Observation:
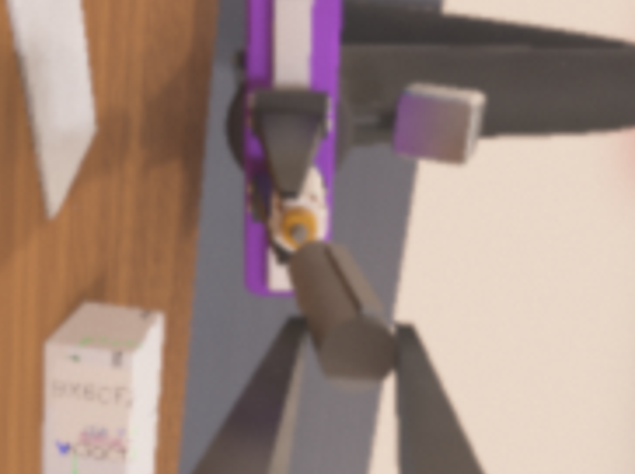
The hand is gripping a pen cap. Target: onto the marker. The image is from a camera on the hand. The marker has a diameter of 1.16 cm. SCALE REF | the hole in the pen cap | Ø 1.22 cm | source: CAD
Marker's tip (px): [299, 238]
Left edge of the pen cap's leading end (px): [286, 272]
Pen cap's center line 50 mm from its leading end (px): [352, 341]
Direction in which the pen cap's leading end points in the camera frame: [-0.13, -0.36, 0.92]
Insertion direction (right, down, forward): [-0.01, -0.37, 0.93]

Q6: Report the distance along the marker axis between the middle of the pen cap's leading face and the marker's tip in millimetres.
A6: Hard to tell from this far: probably 8 to 34 mm. A closer look would settle it.
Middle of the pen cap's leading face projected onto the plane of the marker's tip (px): [314, 238]

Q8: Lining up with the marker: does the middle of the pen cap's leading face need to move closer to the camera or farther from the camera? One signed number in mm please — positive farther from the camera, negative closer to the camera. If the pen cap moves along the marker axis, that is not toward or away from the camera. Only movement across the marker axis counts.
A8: -0.4

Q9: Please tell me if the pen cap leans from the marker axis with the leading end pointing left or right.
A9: Left

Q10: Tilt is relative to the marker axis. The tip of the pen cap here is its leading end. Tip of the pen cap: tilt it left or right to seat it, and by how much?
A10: Right by 7°

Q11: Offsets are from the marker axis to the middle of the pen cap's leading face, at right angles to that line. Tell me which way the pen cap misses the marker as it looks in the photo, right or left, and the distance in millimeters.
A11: Right, 4.5 millimeters
